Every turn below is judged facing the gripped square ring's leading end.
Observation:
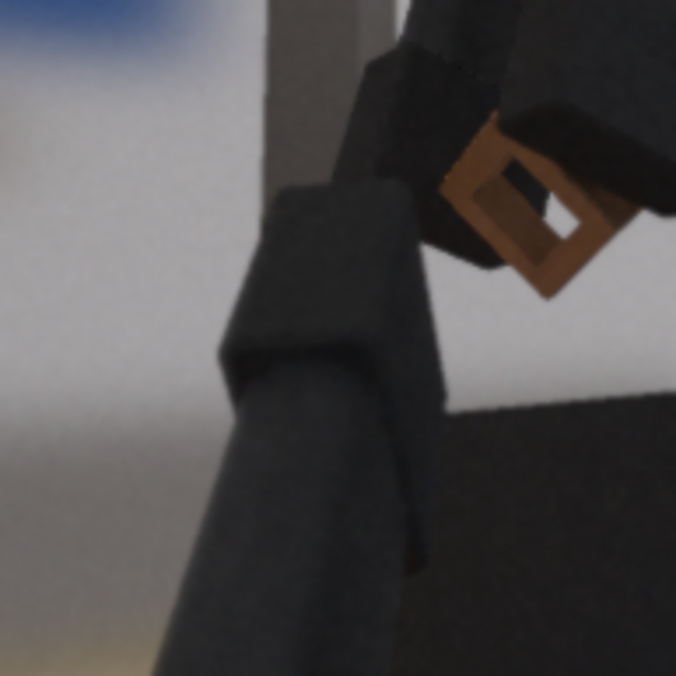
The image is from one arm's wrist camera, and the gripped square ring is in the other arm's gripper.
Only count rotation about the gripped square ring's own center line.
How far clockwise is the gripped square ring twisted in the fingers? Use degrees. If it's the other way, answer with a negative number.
-19
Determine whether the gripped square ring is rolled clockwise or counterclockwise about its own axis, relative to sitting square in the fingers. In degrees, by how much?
Counterclockwise, 19 degrees
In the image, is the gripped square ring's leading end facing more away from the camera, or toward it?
Toward
